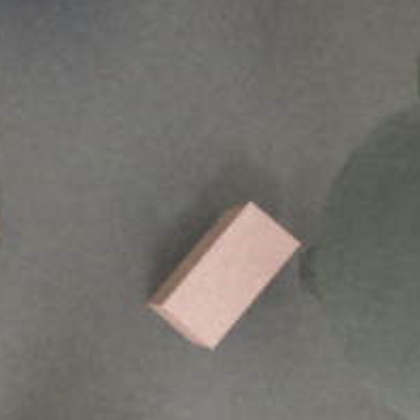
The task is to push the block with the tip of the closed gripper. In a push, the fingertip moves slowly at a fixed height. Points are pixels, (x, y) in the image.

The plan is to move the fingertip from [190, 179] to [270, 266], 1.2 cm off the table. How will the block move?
It slides, and turns clockwise by about 60° (seen from above).
